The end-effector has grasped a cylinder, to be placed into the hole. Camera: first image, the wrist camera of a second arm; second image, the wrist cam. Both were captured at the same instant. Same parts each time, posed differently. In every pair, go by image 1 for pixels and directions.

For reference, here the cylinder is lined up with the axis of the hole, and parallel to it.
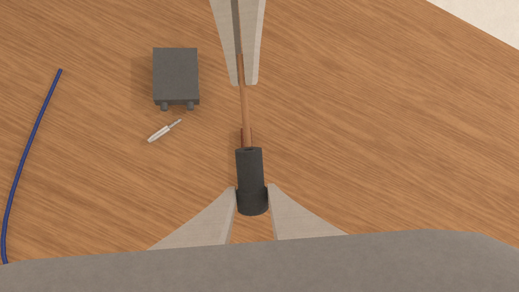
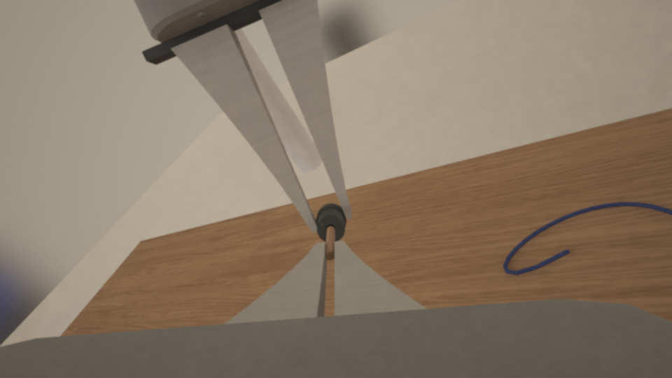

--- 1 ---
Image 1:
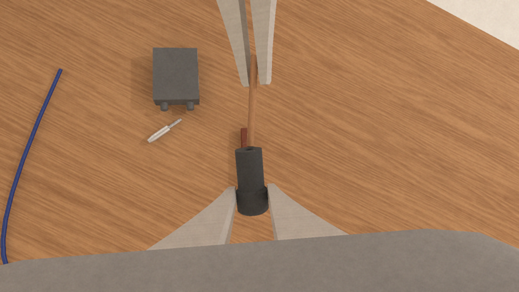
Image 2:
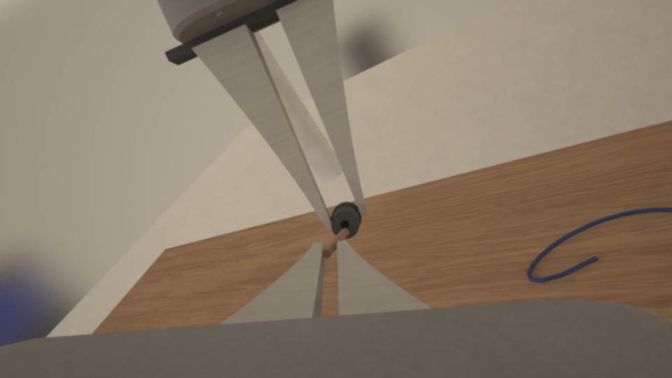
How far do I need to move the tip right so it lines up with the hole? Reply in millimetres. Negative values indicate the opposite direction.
-1.2

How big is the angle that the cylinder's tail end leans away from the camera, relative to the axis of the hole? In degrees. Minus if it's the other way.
-3
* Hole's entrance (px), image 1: (248, 149)
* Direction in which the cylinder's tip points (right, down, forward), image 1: [-0.05, 0.97, 0.23]
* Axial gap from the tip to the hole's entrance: 1.0 mm

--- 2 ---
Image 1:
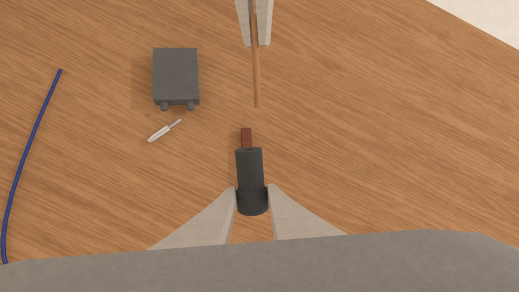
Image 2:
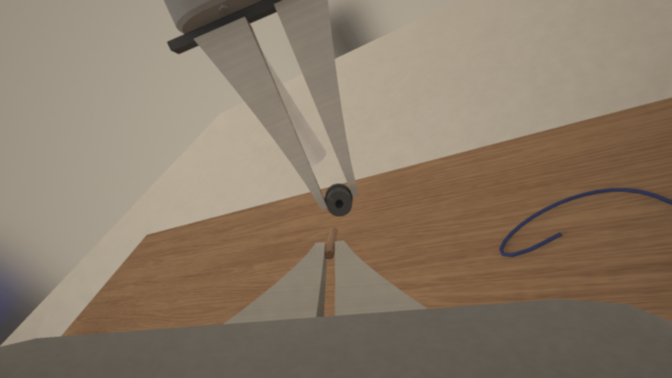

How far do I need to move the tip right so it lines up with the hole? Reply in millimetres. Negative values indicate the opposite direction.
-7.1

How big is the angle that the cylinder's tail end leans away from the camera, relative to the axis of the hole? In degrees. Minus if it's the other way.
-2
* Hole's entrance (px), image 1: (248, 149)
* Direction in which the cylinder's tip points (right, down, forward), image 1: [0.04, 0.97, 0.22]
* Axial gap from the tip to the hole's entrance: 21.9 mm
